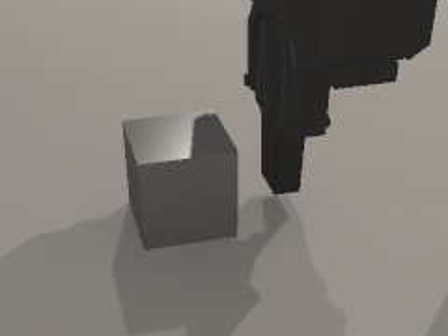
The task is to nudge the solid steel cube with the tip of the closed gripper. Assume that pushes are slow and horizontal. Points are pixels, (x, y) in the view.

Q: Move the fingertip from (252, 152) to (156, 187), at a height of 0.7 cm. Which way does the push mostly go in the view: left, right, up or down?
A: left

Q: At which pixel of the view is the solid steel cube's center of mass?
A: (179, 178)

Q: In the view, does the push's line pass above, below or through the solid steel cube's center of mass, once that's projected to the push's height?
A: Above it

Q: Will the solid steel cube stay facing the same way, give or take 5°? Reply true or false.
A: false
